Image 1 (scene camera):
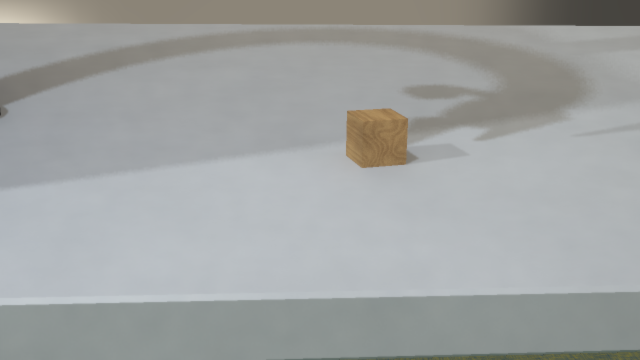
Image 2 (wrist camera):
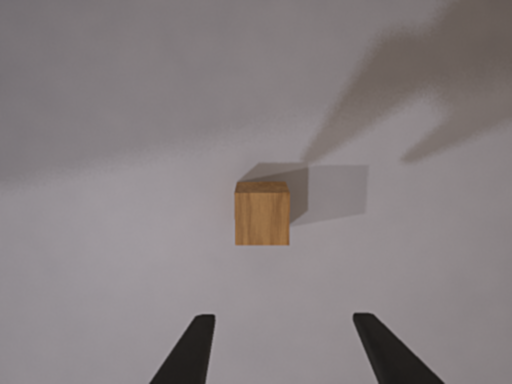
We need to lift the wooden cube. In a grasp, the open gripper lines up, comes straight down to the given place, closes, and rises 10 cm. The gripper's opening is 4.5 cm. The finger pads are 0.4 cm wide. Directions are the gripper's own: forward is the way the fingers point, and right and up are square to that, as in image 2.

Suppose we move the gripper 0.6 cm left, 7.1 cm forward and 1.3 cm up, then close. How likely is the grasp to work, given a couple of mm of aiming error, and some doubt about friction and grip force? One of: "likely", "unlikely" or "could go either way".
could go either way
